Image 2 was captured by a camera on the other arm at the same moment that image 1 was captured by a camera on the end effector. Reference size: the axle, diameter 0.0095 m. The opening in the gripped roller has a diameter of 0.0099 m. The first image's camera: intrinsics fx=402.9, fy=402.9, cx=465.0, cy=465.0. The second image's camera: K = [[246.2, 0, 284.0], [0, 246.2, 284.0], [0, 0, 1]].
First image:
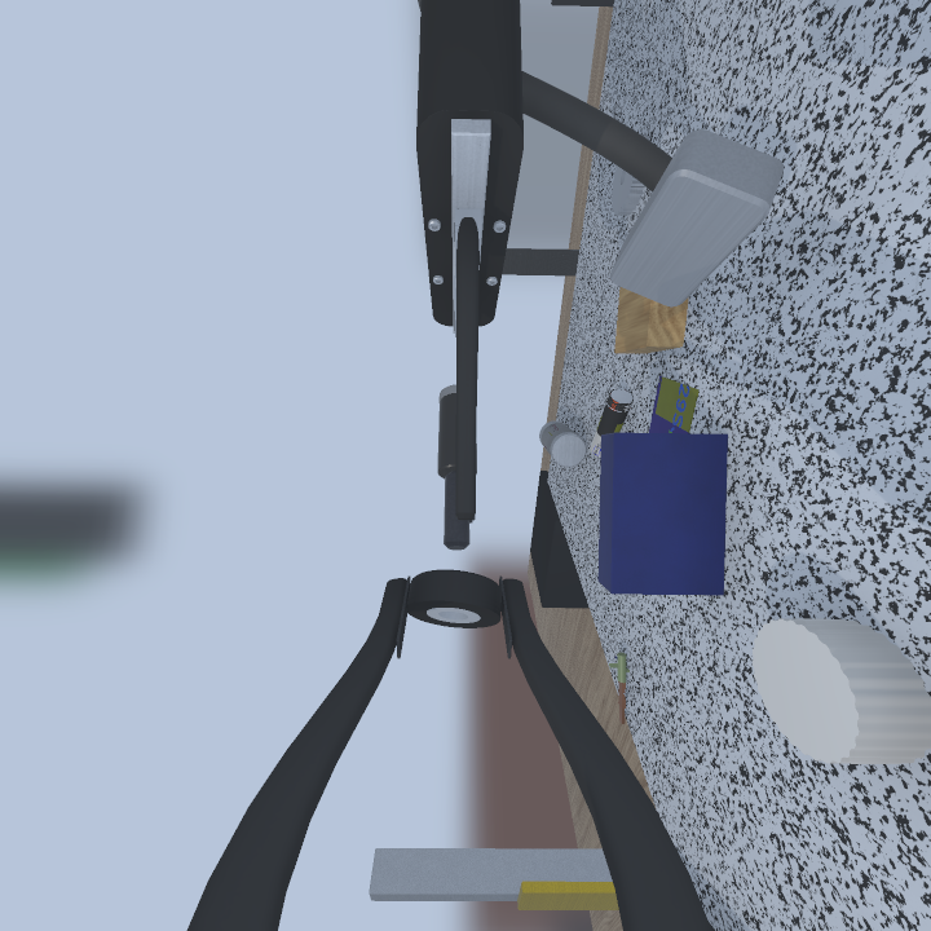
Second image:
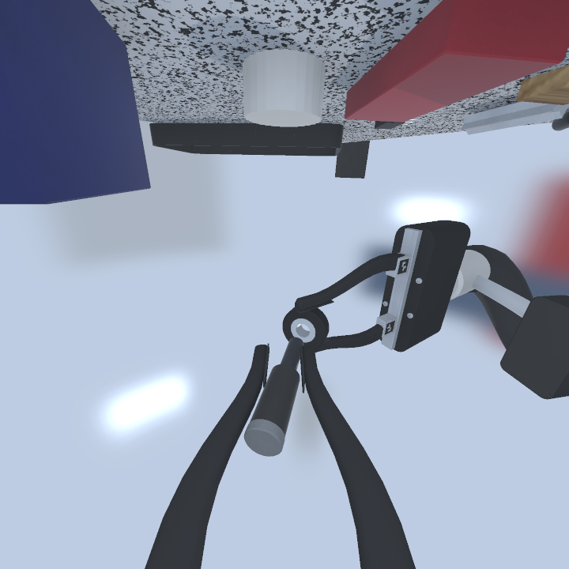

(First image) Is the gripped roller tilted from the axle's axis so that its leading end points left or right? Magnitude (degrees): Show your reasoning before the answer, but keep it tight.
Leading end at (456, 585)
10 mm back along its center line: (453, 615)
If it were straight, that would be at (456, 616)
The difference has a component of 2.9 px left
At about 3.0 px/mm, that's 2.9 / 3.0 = 1.0 mm
Its back end leans asin(1.0 / 10) = 6° that way, so its leading end points right
Answer: Right, 6°
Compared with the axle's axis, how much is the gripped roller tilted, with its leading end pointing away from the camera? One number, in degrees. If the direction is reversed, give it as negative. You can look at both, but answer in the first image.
10
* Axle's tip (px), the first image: (456, 548)
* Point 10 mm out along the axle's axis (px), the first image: (456, 576)
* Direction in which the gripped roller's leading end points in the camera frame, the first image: [0.09, -0.81, 0.58]
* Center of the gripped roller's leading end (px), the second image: (302, 330)
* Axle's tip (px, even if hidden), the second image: (296, 342)
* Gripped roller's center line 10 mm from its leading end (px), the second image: (307, 324)
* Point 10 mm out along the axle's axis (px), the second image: (299, 333)
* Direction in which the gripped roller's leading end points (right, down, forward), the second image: [-0.41, 0.27, -0.87]
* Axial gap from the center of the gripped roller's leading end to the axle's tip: 13.4 mm
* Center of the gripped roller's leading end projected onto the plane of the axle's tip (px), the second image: (298, 342)
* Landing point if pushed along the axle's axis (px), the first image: (456, 547)
